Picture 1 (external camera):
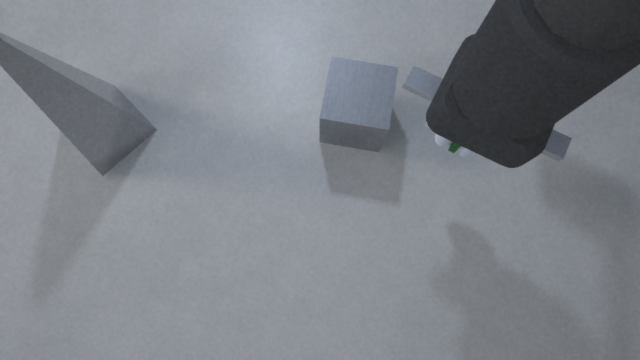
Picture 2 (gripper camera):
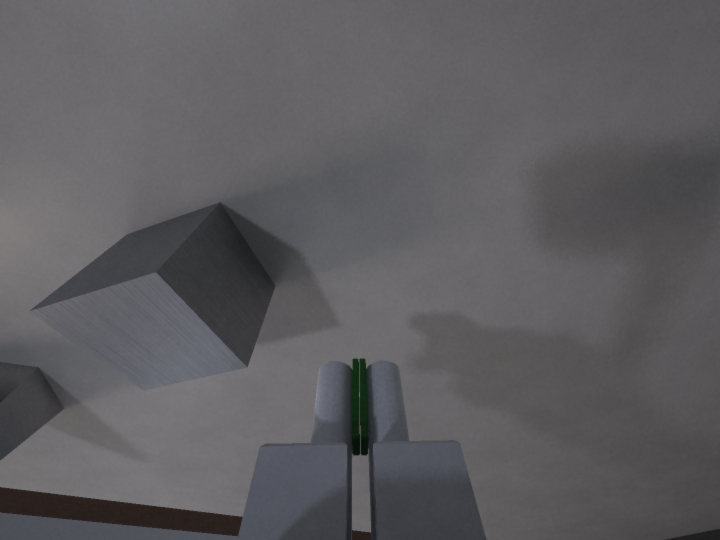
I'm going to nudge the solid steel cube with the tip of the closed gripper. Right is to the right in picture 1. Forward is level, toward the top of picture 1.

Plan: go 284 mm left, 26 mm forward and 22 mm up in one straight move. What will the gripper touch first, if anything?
The steel pyramid
